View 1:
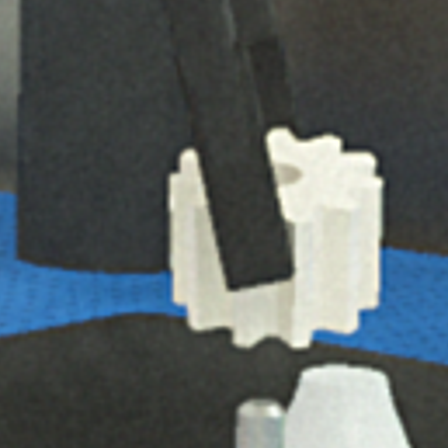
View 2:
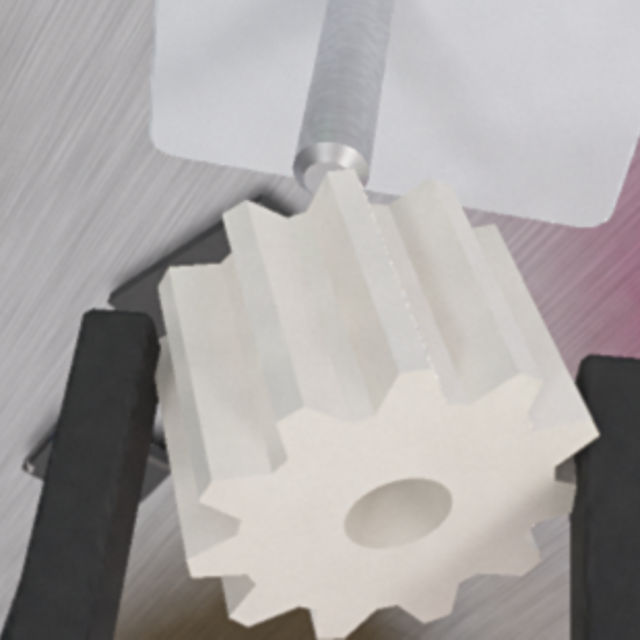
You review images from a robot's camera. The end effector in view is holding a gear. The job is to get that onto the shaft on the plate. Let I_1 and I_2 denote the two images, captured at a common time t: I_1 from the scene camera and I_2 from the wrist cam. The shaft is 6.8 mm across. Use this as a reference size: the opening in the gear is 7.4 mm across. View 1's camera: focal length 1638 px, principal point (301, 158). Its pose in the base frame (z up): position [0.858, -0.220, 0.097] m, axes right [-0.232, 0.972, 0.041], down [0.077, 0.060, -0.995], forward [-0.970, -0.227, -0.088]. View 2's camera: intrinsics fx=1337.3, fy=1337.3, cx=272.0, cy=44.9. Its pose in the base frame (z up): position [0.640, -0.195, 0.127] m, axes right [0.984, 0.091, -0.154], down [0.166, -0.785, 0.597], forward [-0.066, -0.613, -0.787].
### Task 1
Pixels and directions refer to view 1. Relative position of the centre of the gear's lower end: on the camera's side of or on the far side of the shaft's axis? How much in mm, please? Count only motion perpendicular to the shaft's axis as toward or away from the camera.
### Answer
2 mm to the camera's side

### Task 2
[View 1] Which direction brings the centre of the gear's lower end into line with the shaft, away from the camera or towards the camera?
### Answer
Away

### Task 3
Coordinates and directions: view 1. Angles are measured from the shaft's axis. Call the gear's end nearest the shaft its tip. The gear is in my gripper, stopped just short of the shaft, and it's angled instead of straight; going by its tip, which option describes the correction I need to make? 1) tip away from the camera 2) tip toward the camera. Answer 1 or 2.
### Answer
2

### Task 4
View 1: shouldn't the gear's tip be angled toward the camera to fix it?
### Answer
yes

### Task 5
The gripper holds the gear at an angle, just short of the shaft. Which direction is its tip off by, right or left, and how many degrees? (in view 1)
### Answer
Right, 2 degrees

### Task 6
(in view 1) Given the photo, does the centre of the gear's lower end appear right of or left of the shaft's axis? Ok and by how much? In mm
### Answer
1 mm right

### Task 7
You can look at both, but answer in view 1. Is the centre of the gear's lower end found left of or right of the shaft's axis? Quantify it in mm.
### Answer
1 mm right
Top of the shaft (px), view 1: (262, 402)
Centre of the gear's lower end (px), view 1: (275, 293)
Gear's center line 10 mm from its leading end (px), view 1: (275, 229)
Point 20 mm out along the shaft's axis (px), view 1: (267, 261)
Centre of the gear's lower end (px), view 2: (331, 309)
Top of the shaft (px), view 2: (329, 180)
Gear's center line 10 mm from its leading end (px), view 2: (365, 413)
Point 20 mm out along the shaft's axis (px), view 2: (297, 361)
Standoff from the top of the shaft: 16 mm
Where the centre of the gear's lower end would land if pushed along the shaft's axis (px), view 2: (353, 169)
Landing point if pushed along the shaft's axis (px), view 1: (271, 407)

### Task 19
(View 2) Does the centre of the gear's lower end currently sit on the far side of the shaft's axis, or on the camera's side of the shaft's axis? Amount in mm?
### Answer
2 mm to the camera's side

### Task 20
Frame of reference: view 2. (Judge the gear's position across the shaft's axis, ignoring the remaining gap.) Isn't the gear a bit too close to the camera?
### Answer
Yes

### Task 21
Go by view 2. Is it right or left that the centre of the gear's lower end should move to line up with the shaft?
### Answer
Left
